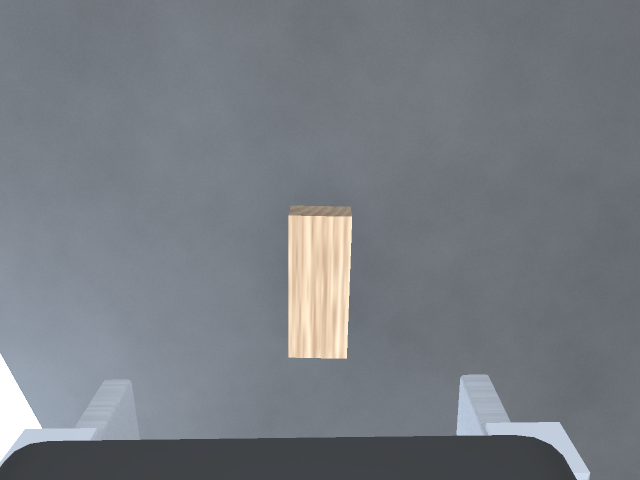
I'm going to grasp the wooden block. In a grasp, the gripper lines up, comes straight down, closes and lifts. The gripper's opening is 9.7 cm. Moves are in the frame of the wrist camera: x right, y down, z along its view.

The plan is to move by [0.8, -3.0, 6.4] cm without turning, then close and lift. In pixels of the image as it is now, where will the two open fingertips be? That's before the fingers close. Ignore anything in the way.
[203, 291] and [439, 288]

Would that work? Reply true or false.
false
